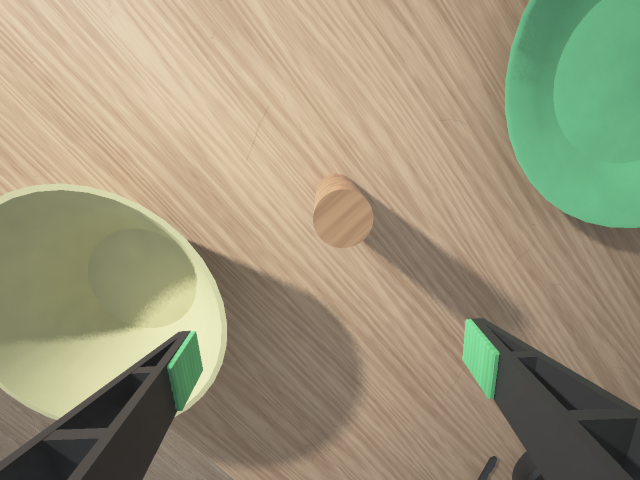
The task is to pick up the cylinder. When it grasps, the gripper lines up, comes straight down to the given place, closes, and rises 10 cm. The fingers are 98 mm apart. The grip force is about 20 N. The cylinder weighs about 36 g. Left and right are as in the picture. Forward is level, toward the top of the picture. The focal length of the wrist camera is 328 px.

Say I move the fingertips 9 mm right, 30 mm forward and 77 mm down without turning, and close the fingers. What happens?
It's held firmly, and lifts cleanly.
